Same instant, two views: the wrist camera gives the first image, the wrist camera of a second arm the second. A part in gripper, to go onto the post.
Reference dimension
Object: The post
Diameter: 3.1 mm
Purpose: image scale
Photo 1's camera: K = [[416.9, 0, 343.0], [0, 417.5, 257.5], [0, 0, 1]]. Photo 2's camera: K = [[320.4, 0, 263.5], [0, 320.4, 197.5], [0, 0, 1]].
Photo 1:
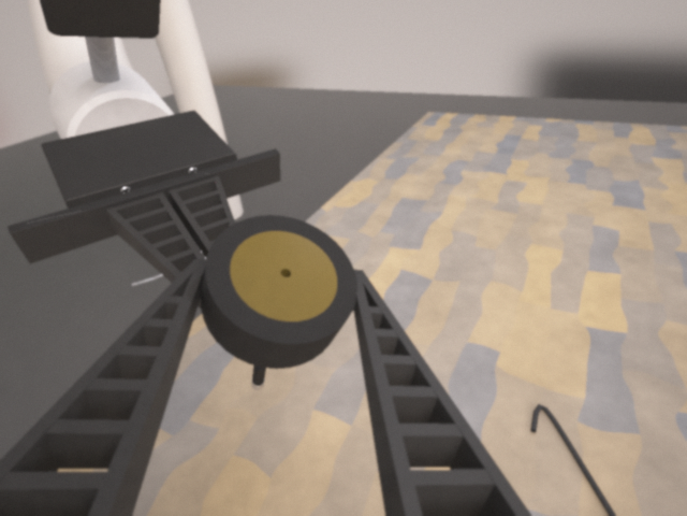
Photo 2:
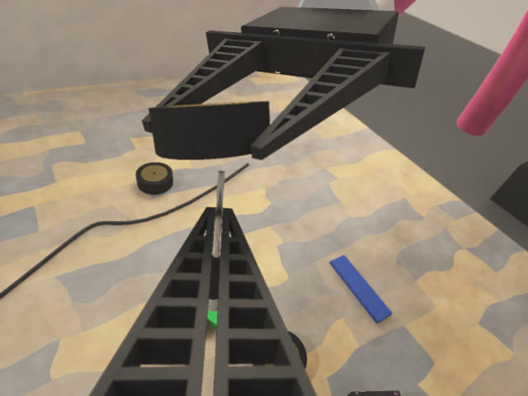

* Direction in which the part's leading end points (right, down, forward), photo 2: [0.05, 0.95, 0.30]
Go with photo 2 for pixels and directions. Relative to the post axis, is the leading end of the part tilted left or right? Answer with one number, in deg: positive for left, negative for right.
-9
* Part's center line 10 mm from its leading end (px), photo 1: [280, 287]
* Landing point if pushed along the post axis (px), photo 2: [213, 171]
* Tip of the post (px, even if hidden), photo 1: [265, 323]
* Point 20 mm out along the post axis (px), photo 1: [268, 296]
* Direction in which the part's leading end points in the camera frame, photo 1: [-0.33, 0.59, 0.74]
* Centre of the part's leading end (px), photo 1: [273, 303]
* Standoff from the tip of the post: 9.5 mm
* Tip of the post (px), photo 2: [221, 171]
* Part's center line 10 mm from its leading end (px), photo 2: [212, 125]
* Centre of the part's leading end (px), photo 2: [214, 149]
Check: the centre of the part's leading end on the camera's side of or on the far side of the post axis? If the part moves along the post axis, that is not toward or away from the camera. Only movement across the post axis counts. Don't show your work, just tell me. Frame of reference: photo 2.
Camera's side
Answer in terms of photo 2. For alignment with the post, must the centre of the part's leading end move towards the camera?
No
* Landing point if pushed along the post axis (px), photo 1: [271, 315]
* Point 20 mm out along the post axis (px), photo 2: [224, 124]
